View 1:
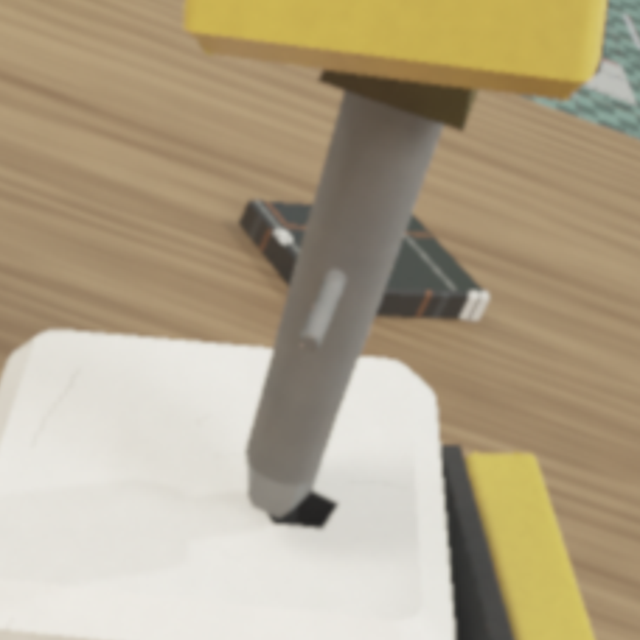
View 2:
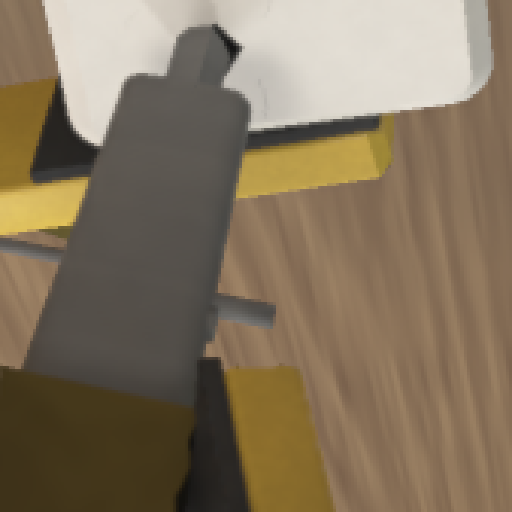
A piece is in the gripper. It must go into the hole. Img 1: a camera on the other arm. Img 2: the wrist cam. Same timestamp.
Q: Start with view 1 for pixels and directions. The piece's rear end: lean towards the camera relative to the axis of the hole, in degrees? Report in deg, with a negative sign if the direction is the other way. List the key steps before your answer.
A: If it were straight, the piece would be seen about 56° from end-on
It's seen about 42° from end-on
Its rear end leans 56 - 42 = 14° closer to the camera, so its tip points farther from the camera
Final answer: 14
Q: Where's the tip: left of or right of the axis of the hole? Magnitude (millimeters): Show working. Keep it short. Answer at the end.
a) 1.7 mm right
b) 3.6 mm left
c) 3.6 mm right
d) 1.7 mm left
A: Tip at (271, 498), hole at (298, 506)
Gap along the axis ≈ 0.6 mm
Pushed straight in, it lands at (270, 506)
Its miss has a component of 27.7 px left
Scale that way ≈ 15.95 px/mm
Offset = 27.7 / 15.95 = 1.7 mm
Final answer: d
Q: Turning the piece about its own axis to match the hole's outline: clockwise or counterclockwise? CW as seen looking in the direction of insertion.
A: counterclockwise
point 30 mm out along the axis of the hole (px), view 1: (332, 65)
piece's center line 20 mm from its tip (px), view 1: (344, 270)
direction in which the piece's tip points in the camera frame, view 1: [-0.14, 0.79, 0.59]
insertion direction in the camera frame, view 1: [-0.02, 0.94, 0.35]
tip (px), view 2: (204, 38)
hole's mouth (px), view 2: (210, 52)
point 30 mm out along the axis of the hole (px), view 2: (230, 298)
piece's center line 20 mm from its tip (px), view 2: (151, 228)
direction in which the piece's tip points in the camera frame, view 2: [0.29, -0.64, 0.71]
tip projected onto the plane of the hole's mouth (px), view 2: (203, 34)
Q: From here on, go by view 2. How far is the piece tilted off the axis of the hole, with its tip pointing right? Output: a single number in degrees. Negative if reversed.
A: 14
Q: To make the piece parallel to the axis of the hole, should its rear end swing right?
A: yes
